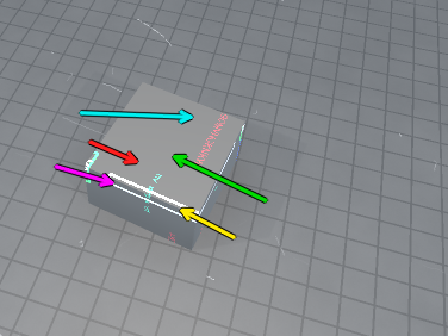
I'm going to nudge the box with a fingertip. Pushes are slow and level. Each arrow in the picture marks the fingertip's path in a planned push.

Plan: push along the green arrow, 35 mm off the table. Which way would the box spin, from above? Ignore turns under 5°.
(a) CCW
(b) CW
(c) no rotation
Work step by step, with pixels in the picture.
The push goes from [265, 200] to [174, 156].
In the picture, it goes mostly left.
The center of mass is at [166, 162]. Projected to the push's height, it's at [166, 152].
The push's line passes through the center of mass.
Pushing left, through the center of mass, slides it with almost no turn.
Answer: c
